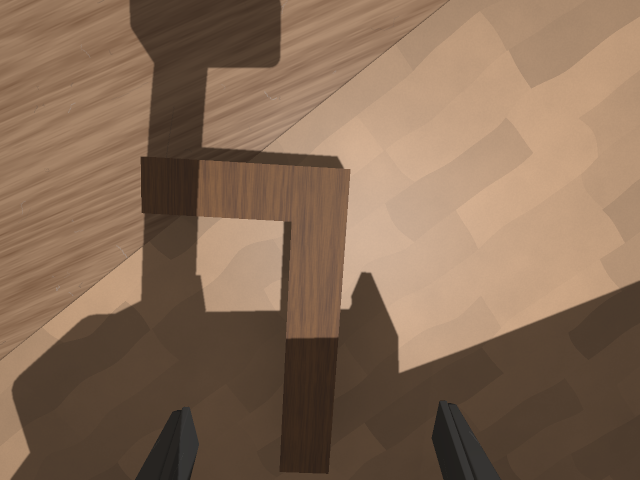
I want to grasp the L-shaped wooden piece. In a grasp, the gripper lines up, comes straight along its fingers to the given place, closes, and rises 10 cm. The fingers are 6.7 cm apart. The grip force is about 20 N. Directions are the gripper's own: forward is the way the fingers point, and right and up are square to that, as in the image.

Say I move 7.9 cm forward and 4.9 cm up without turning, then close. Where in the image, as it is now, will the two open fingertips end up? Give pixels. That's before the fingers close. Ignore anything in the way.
(224, 160) and (397, 158)

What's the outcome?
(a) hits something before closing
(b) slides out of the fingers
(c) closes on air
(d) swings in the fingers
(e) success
c

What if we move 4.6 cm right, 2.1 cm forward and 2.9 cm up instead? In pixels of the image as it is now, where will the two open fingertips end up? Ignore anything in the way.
(355, 290) and (584, 286)

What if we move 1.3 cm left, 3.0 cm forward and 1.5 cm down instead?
(185, 377) and (370, 372)
